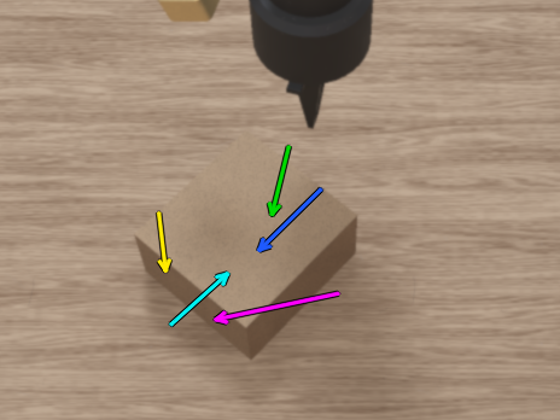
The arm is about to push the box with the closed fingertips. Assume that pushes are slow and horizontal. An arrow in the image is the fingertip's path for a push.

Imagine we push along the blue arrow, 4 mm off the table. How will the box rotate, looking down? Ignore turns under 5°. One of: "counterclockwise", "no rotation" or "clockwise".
no rotation
